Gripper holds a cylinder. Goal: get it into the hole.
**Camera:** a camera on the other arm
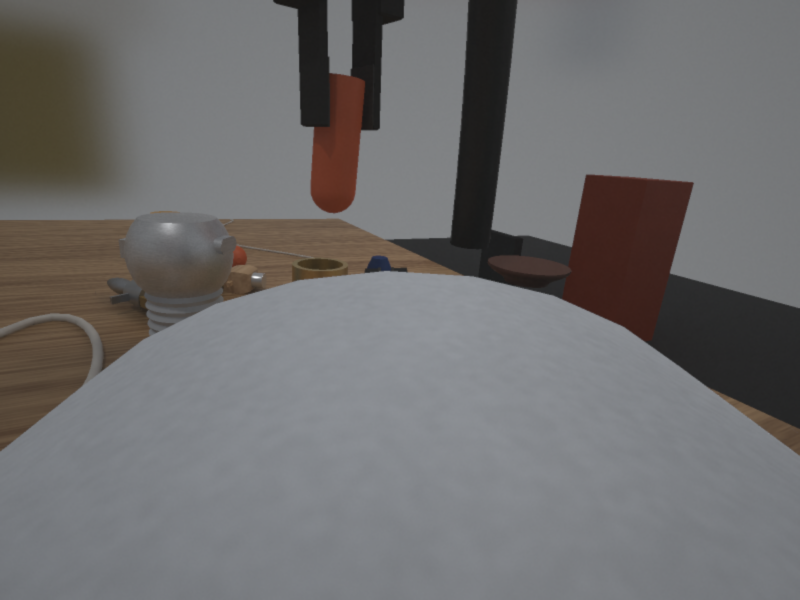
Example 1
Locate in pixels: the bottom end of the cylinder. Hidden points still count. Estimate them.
(331, 212)
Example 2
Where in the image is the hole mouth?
(320, 264)
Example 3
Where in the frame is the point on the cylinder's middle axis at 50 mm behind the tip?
(338, 114)
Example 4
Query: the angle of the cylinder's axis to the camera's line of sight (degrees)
84 deg
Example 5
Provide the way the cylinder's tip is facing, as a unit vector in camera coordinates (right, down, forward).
[-0.12, 0.95, 0.28]
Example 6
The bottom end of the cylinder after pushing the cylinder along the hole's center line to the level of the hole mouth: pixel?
(330, 260)
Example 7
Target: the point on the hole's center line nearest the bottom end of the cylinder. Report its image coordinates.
(320, 214)
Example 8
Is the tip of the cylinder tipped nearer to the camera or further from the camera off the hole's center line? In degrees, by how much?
nearer, 2 deg
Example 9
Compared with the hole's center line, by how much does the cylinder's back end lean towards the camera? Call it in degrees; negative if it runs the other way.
-2
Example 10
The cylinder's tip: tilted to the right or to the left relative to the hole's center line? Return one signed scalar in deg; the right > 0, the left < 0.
-3
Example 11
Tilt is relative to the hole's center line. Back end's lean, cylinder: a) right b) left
a
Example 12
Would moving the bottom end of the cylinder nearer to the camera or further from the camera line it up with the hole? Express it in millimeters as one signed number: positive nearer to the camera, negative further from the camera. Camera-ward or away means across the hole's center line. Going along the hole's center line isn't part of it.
9.5
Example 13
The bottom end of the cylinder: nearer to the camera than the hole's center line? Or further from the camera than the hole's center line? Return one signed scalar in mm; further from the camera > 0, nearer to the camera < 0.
9.5
